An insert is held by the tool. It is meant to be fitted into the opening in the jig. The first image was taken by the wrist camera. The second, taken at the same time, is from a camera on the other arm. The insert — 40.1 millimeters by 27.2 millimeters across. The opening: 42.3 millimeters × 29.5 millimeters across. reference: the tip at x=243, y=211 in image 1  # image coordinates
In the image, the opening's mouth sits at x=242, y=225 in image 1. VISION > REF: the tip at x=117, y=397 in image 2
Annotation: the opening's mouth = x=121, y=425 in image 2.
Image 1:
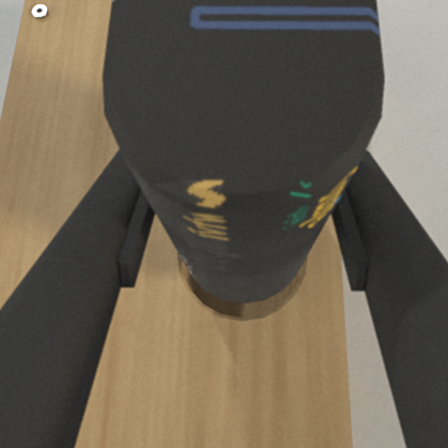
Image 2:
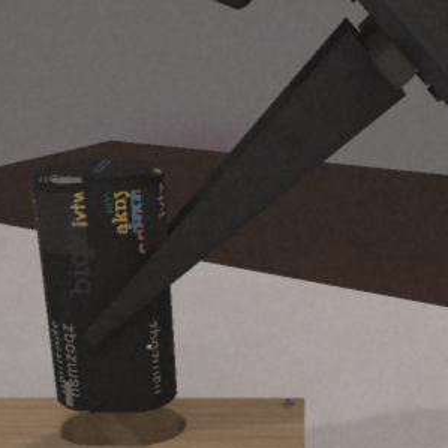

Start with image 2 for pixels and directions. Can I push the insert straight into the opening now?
Yes. It's lined up and straight, so slide it straight in.
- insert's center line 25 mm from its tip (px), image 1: x=243, y=175
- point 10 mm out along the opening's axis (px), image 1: x=242, y=215
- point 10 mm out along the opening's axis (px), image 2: x=119, y=398
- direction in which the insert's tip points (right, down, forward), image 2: [0.04, 0.89, 0.45]
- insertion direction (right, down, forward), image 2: [0.04, 0.89, 0.45]
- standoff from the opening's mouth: 10.3 mm
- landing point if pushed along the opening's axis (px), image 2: x=120, y=425
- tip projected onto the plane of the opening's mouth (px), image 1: x=243, y=223
